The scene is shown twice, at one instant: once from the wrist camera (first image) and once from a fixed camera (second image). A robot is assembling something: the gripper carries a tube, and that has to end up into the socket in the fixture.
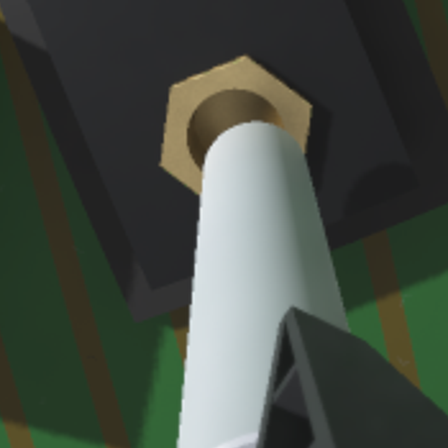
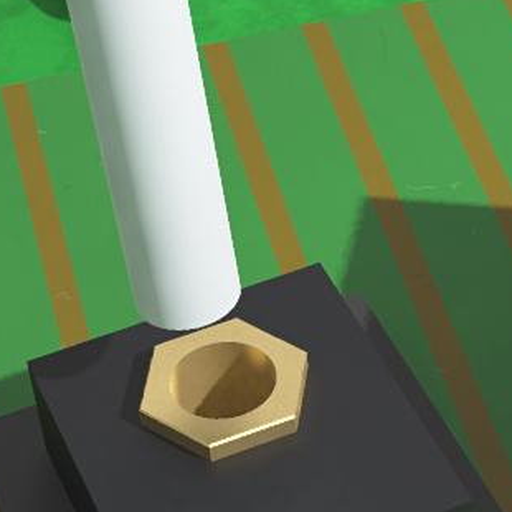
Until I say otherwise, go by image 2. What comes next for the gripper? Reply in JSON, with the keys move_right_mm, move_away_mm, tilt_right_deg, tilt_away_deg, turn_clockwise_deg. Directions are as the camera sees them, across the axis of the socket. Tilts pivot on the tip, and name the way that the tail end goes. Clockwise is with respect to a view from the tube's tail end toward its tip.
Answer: {"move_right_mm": 4.8, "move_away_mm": -4.0, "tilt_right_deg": 3, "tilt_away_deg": -4, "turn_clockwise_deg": 0}
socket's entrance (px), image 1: (235, 137)
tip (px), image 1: (255, 171)
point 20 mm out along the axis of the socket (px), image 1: (231, 154)
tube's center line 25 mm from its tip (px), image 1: (258, 206)
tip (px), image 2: (187, 294)
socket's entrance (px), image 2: (223, 379)
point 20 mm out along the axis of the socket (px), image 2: (213, 312)
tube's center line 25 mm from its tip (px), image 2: (168, 199)
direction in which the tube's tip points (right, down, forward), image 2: [0.12, 0.74, 0.66]
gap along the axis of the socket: 22.2 mm
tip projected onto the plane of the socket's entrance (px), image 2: (198, 369)
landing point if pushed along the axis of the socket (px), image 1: (258, 151)
